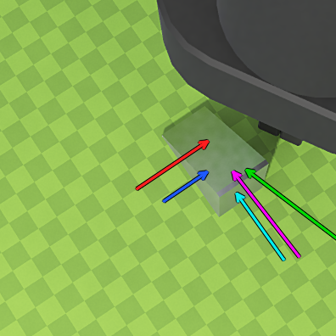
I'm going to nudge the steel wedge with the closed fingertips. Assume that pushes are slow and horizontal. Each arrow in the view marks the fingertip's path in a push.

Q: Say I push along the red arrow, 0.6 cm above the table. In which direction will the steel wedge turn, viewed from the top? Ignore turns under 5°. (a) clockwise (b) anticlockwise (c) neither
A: a
